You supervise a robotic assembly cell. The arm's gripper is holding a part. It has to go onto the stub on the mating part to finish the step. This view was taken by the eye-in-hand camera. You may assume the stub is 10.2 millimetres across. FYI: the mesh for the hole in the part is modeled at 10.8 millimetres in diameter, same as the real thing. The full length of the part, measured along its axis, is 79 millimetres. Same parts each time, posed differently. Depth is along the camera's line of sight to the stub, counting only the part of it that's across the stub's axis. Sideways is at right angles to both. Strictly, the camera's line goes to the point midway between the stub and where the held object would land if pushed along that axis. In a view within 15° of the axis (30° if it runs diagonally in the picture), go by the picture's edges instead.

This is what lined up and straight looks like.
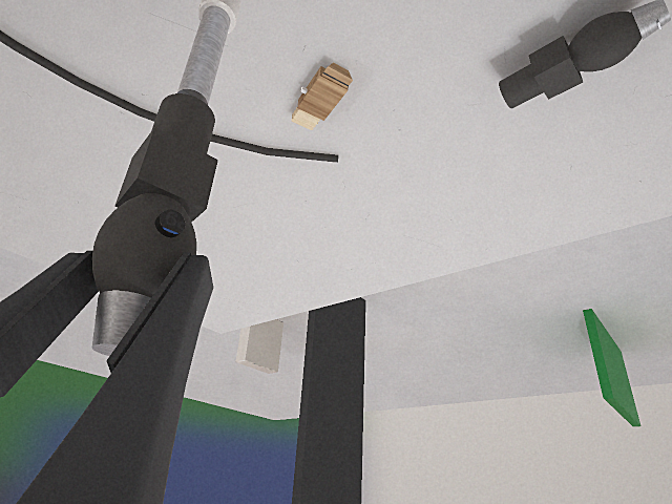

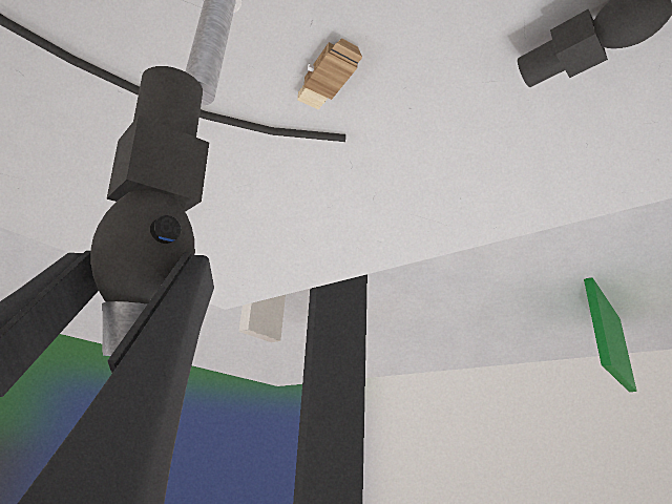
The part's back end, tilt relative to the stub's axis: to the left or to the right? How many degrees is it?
4° right

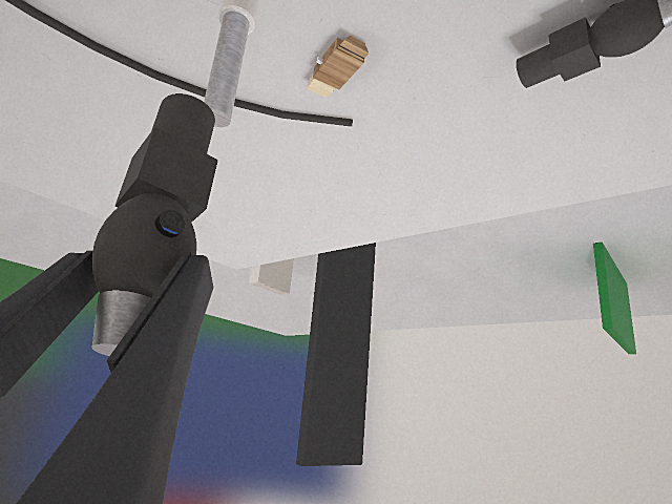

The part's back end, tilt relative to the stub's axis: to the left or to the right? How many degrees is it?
2° left

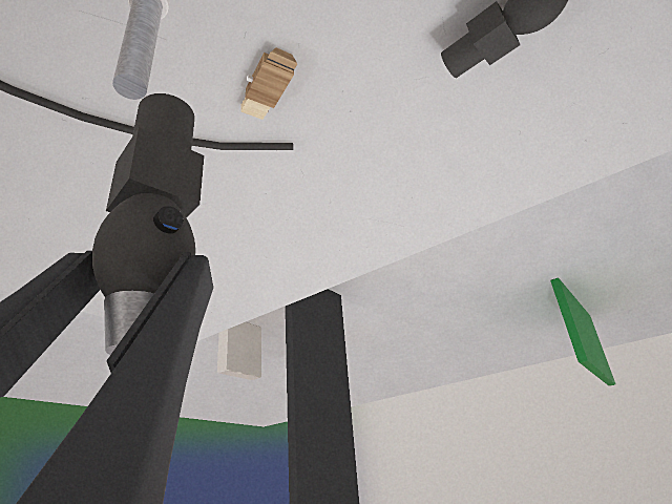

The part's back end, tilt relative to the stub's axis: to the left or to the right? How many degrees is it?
0°

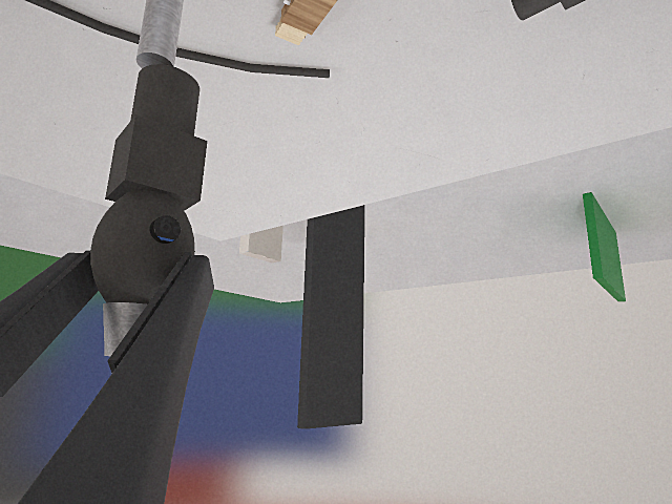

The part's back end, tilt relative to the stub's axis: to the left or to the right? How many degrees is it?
0°

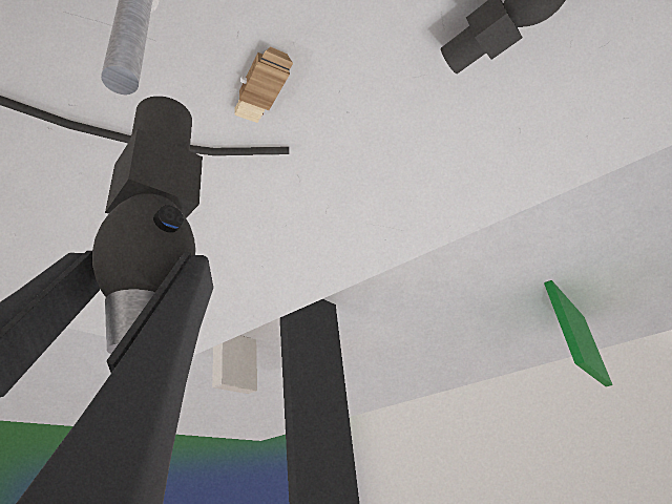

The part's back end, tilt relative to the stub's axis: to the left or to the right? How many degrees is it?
1° left
